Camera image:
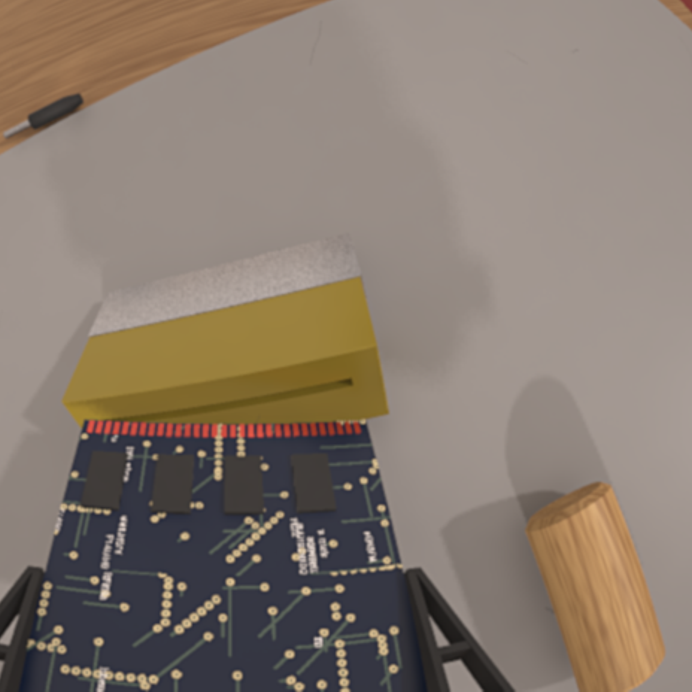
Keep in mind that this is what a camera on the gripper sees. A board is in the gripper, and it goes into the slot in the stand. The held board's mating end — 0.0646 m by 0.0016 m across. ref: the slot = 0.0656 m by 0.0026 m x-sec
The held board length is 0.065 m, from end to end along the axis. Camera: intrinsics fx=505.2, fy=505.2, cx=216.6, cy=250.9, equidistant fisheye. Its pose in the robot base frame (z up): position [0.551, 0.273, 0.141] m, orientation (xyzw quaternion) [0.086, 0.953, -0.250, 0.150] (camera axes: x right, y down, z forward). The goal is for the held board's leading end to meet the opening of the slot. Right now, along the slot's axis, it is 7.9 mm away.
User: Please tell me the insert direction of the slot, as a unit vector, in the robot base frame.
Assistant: [0.00, -0.86, -0.52]
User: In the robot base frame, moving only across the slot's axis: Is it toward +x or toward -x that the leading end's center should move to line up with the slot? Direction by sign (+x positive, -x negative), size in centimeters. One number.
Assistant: 0.3
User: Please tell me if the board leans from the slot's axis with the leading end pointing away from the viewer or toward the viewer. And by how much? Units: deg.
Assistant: 1° away
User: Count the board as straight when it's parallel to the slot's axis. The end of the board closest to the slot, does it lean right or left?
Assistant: It leans left.
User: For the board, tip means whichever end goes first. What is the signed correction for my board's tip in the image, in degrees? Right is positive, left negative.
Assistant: 4°
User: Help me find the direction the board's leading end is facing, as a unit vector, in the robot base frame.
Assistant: [0.08, -0.86, -0.51]
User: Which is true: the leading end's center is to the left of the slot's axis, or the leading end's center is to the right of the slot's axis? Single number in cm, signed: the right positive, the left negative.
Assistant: 0.2
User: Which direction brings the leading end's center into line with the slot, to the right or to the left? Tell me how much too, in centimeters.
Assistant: 0.2 cm left
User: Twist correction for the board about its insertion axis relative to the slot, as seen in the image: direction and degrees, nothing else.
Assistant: counterclockwise 19°
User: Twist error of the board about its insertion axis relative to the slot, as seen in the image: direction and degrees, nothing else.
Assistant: clockwise 19°
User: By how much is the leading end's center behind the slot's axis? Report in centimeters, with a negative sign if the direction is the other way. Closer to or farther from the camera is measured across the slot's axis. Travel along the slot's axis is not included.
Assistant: -0.3
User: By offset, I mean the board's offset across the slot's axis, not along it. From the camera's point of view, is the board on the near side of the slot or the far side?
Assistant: The near side.
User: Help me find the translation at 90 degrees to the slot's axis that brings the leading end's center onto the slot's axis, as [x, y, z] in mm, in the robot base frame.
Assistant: [3.4, 0.9, -1.5]
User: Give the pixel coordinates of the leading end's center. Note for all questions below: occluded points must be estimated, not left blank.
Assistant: (225, 425)
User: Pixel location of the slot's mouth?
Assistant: (216, 407)
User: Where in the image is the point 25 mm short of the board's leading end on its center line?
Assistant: (224, 520)
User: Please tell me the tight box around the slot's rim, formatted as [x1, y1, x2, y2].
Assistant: [98, 378, 352, 426]
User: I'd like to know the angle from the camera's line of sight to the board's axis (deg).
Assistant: 49
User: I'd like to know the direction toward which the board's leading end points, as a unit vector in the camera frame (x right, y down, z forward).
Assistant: [0.01, -0.49, 0.87]
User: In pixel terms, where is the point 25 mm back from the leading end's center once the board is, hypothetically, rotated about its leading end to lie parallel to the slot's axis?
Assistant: (214, 521)
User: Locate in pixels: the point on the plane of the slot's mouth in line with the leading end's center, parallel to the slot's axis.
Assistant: (227, 400)
